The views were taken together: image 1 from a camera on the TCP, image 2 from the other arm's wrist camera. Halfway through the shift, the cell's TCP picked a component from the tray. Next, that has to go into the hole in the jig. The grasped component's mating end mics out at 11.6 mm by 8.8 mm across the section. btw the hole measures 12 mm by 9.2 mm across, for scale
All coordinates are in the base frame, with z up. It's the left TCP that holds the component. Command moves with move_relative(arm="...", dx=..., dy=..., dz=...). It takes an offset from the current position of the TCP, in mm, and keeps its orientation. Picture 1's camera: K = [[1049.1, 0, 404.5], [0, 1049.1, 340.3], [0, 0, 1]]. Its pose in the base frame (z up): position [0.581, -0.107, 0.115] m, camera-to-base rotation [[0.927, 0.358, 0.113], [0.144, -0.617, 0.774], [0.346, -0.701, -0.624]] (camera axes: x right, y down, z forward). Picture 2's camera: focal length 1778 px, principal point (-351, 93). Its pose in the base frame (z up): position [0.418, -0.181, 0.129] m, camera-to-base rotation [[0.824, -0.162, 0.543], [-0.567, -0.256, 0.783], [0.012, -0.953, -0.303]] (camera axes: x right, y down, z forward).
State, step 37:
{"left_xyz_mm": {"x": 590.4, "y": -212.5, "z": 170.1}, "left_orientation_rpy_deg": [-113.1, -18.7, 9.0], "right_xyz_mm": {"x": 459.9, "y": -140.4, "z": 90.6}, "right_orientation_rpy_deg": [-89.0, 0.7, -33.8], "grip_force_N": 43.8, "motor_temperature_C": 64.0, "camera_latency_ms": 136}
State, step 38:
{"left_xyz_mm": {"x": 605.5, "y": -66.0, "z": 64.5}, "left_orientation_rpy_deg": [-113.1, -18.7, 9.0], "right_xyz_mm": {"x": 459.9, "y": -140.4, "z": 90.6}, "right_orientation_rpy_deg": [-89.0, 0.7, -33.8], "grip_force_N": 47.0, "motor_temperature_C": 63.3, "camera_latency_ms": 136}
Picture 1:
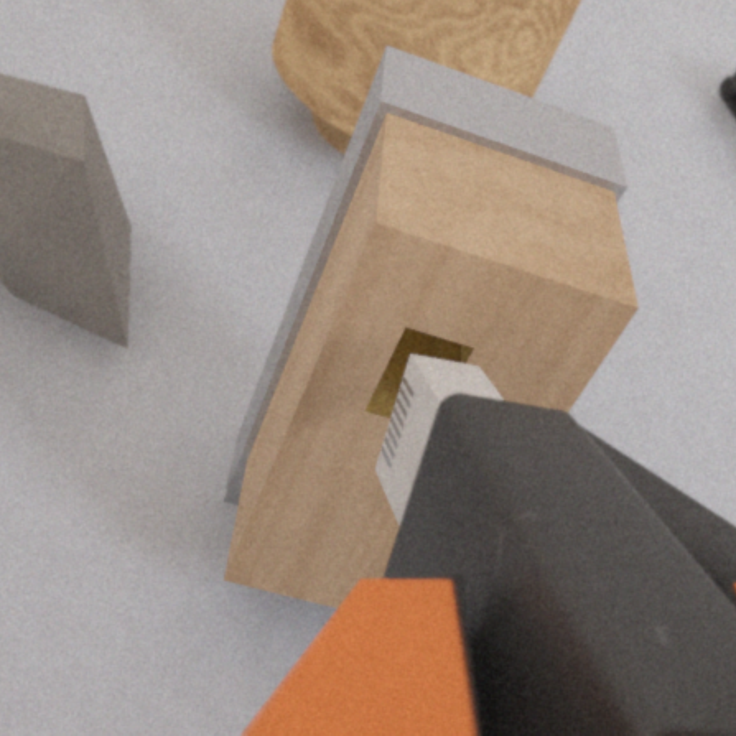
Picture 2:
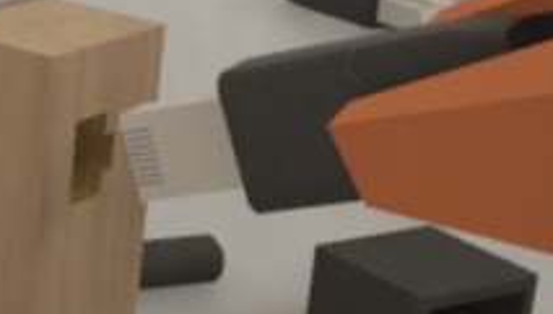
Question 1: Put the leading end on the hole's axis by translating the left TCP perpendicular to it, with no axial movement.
move_relative(arm="left", dx=0.2, dy=0.0, dz=-3.1)
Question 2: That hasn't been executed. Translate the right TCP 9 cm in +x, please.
move_relative(arm="right", dx=90.0, dy=0.0, dz=0.0)
